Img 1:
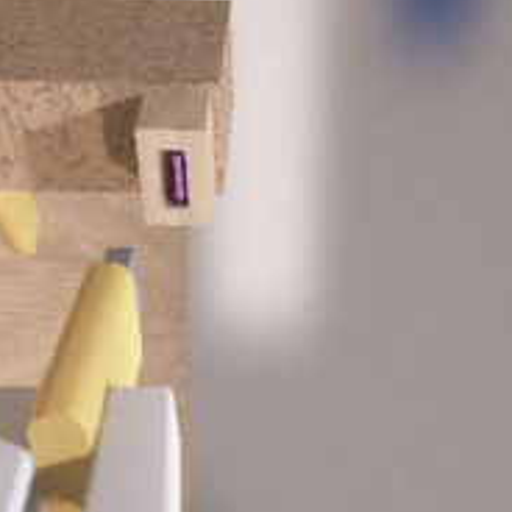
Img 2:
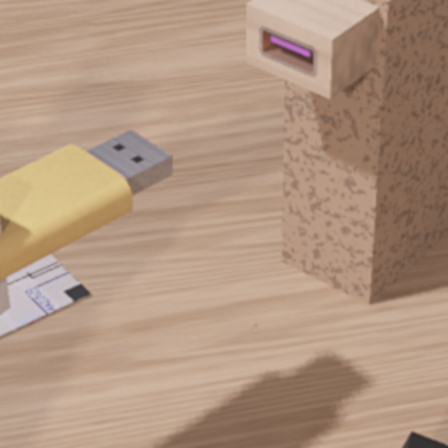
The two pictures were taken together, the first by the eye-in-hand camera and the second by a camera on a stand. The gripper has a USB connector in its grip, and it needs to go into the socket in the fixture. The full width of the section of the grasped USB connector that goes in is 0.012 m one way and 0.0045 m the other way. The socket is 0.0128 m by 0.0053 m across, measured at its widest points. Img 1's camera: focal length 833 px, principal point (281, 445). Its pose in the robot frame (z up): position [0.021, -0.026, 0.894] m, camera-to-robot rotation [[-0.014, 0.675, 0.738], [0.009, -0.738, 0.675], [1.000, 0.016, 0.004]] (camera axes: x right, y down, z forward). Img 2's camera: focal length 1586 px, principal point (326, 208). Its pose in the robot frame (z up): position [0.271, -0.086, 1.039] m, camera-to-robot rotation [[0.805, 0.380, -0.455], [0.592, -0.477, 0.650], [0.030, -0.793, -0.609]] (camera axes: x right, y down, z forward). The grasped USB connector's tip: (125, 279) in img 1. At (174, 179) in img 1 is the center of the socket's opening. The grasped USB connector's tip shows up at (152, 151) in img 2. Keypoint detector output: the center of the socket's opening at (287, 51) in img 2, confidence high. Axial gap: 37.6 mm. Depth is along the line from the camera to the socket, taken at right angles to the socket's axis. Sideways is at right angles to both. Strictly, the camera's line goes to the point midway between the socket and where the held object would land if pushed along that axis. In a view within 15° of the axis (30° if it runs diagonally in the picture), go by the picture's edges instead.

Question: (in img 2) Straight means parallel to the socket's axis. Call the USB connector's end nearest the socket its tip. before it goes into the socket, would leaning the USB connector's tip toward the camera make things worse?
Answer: yes
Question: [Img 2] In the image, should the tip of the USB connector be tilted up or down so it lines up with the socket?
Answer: up
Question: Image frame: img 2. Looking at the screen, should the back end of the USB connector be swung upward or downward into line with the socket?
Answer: downward
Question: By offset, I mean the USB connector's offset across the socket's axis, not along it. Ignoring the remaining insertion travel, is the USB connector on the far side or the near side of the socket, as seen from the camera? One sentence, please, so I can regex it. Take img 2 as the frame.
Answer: It is on the far side.
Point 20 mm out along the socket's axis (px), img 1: (164, 235)
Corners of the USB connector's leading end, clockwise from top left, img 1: (107, 246), (134, 246), (141, 310), (116, 310)
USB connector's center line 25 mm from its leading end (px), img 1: (100, 359)
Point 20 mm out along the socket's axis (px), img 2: (224, 94)
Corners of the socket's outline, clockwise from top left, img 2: (262, 29), (314, 51), (313, 73), (262, 52)
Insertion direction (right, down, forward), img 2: [0.59, -0.48, 0.65]
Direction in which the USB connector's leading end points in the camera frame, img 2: [0.71, -0.41, 0.58]
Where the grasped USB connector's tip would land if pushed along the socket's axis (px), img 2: (276, 66)
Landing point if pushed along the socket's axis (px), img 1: (150, 166)
